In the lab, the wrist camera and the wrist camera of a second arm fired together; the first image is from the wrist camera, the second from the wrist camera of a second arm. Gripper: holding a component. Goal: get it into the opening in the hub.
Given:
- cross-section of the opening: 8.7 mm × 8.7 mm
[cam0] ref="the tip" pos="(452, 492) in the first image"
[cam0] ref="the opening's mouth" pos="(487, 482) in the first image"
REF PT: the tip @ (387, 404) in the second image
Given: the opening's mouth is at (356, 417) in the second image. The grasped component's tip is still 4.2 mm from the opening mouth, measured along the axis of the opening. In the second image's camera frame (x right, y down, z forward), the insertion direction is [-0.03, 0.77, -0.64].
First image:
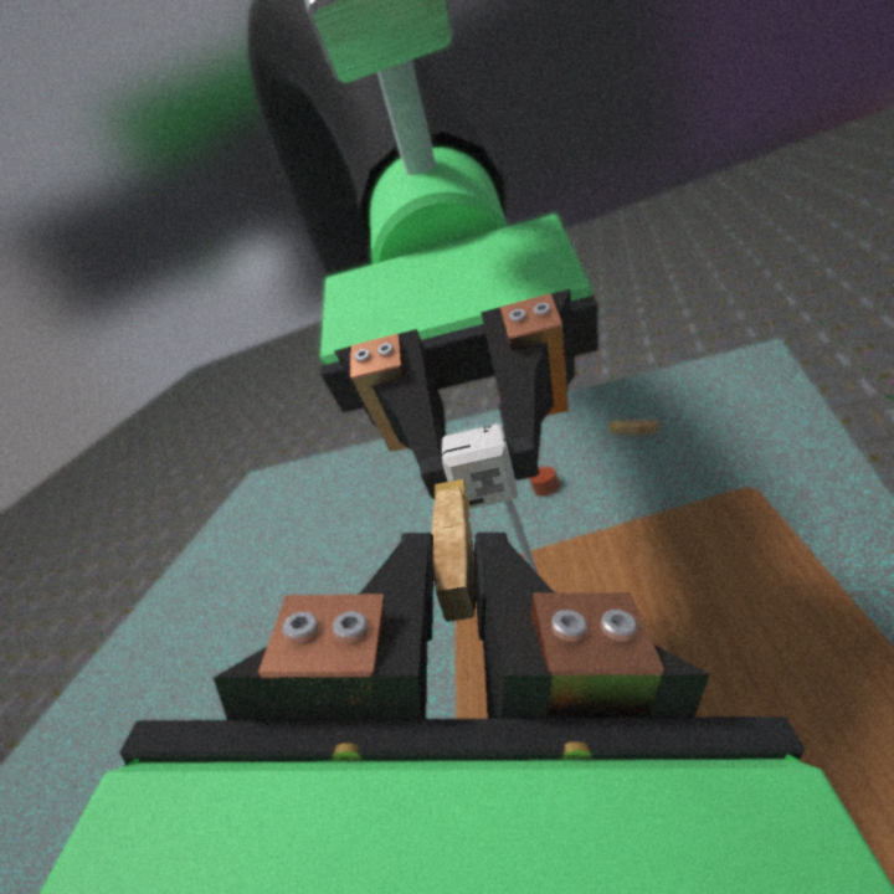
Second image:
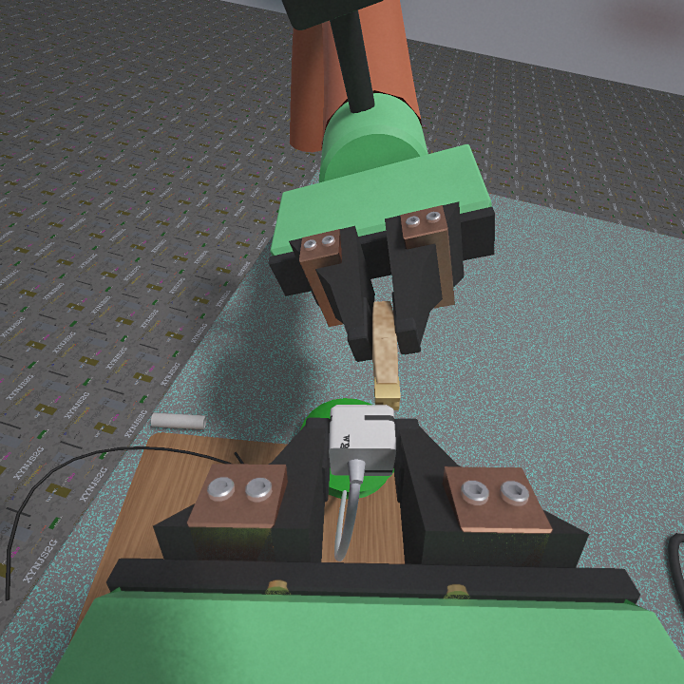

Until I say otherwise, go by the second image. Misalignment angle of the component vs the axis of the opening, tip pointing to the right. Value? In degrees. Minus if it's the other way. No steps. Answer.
0.0
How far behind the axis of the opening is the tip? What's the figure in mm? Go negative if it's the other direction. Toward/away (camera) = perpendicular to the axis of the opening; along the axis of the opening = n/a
-1.3
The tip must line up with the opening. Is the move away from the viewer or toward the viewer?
Away
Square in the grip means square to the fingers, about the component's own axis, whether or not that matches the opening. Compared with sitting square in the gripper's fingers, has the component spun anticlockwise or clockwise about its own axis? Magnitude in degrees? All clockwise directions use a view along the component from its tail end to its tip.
Anticlockwise, 12.8°
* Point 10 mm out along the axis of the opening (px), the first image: (490, 501)
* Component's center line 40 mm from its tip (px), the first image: (455, 589)
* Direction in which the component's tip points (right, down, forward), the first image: [0.00, -0.49, 0.87]
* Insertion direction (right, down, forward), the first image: [0.00, -0.49, 0.87]
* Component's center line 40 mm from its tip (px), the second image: (382, 318)
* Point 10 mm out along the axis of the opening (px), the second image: (356, 392)
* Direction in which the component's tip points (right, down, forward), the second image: [-0.03, 0.77, -0.64]
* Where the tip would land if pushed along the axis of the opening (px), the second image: (388, 415)
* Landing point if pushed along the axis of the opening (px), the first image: (451, 485)
